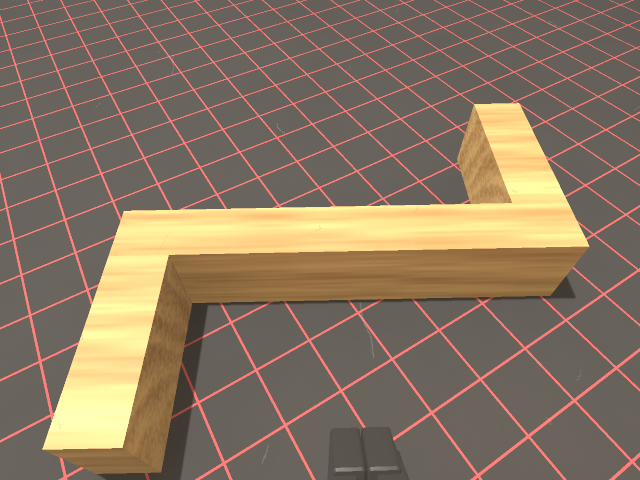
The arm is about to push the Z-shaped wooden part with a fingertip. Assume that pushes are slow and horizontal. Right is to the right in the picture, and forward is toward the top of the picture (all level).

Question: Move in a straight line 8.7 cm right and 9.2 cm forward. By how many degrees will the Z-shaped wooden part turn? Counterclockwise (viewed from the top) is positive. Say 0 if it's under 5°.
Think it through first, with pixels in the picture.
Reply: The push goes from [360, 452] to [583, 177].
In the picture, it goes mostly up.
The center of mass is at [345, 255].
The push's line passes right of the center of mass.
Pushing up, right of the center of mass, turns it counterclockwise.
Answer: 16
